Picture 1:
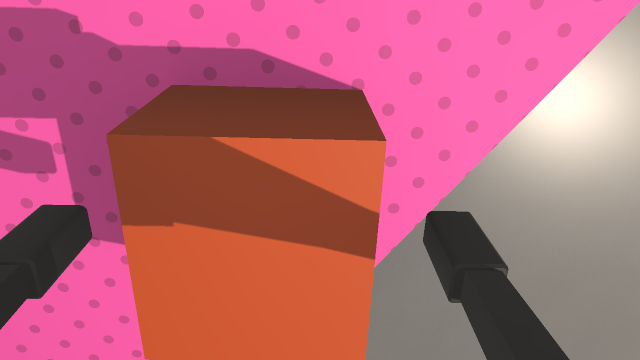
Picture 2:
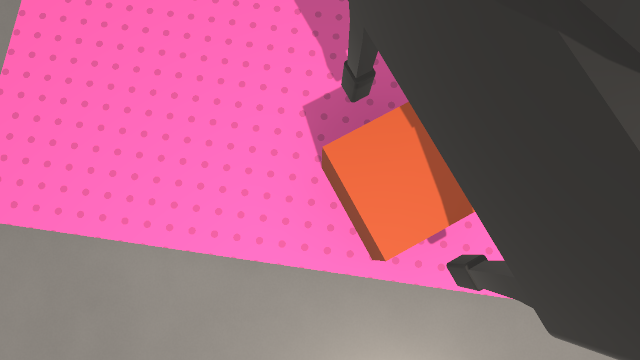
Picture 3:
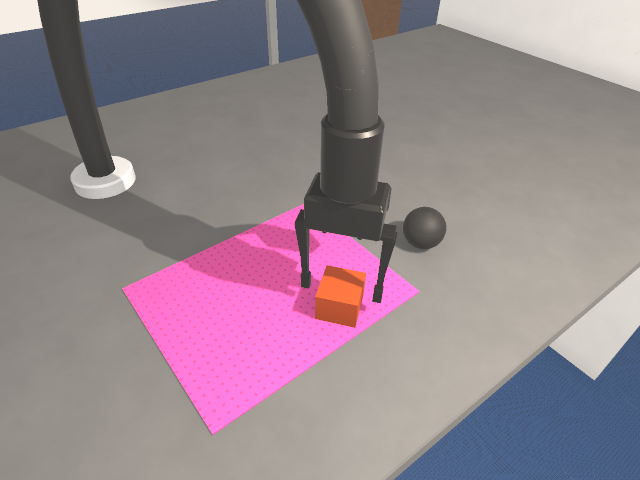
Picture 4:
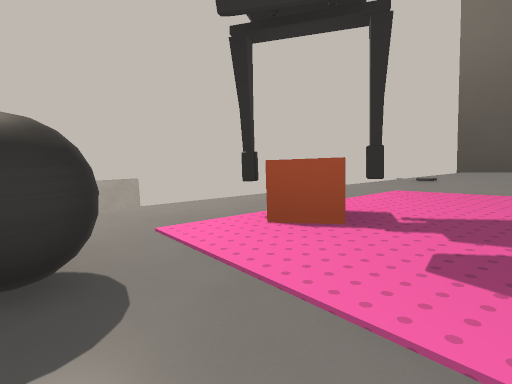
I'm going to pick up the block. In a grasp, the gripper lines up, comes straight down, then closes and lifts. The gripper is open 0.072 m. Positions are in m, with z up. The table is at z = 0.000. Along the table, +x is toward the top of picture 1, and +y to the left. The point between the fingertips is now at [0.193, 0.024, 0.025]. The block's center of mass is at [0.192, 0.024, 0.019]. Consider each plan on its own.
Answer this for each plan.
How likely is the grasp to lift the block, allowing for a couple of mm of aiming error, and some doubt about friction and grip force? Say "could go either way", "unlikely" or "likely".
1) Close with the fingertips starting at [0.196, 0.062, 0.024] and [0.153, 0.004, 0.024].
unlikely
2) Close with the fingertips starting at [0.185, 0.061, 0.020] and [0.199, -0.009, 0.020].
likely
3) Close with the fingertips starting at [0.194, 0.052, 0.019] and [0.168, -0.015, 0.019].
likely
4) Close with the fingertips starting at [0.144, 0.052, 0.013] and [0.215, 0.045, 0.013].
unlikely
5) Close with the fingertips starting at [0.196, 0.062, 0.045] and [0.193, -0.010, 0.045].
unlikely
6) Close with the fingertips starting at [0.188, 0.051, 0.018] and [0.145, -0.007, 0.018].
unlikely
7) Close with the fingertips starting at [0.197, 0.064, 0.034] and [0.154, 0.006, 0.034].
unlikely
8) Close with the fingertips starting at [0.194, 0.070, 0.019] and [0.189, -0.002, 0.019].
likely
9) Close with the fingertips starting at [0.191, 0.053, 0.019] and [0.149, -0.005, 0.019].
unlikely
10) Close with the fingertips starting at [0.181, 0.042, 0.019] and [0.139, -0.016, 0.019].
unlikely
